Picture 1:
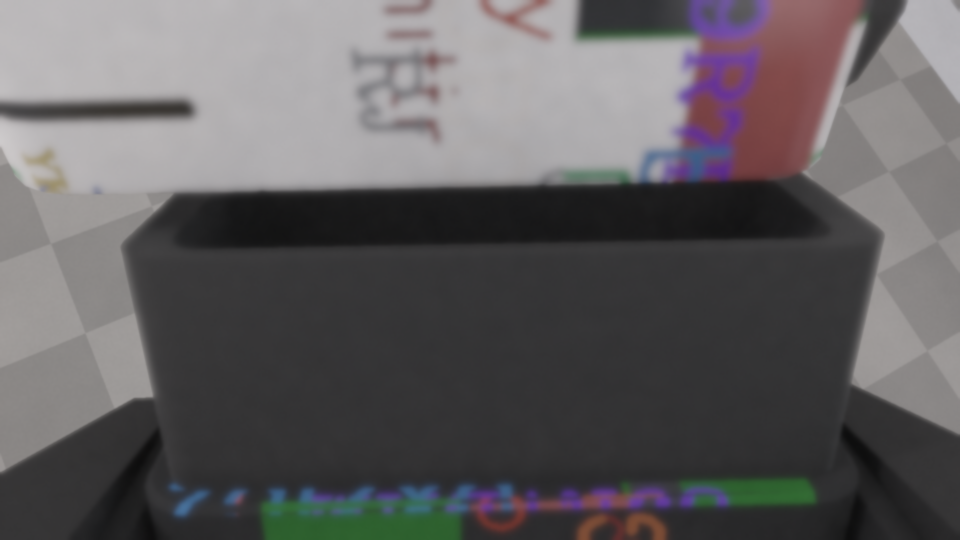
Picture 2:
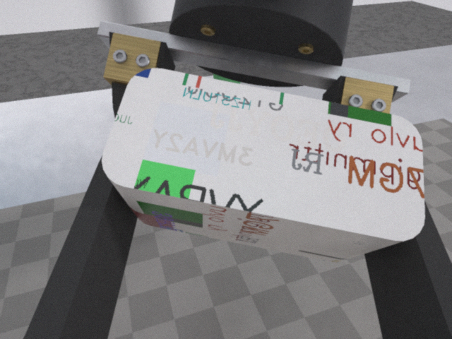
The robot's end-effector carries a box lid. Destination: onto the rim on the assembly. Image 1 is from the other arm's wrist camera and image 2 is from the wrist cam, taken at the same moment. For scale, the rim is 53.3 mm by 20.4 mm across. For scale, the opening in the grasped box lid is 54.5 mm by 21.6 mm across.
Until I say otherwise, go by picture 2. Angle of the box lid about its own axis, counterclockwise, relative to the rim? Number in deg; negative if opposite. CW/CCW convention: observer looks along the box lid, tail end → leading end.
0
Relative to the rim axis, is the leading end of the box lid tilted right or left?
left
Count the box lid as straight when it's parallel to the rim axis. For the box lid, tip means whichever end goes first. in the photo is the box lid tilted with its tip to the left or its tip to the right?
left
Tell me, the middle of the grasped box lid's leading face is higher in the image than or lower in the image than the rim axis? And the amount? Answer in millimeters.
5.7 mm lower
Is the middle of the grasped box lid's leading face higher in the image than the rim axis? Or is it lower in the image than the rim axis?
lower
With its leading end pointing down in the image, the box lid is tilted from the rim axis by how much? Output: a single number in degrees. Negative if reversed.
16
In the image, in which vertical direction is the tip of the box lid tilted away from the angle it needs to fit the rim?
Down
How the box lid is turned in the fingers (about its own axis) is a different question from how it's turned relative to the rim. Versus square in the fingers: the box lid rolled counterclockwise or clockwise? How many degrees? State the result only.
7° clockwise
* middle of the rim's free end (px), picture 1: (498, 201)
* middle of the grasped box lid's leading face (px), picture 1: (423, 98)
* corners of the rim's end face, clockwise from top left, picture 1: (105, 258), (200, 168), (783, 159), (902, 244)
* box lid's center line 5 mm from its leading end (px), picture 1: (419, 39)
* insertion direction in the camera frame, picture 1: [0.01, 0.91, 0.41]
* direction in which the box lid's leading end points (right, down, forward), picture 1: [0.02, 0.76, 0.65]
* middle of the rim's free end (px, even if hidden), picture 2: (230, 178)
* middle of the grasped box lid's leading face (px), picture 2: (248, 197)
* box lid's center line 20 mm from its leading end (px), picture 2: (260, 170)
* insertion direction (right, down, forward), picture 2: [-0.01, 0.09, 1.00]
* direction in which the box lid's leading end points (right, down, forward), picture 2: [-0.07, 0.37, 0.93]
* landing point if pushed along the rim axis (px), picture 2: (246, 197)
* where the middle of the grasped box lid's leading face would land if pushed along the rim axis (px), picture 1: (426, 183)
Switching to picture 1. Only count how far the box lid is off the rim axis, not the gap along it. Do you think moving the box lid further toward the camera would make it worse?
No
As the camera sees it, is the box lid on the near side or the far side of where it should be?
the far side
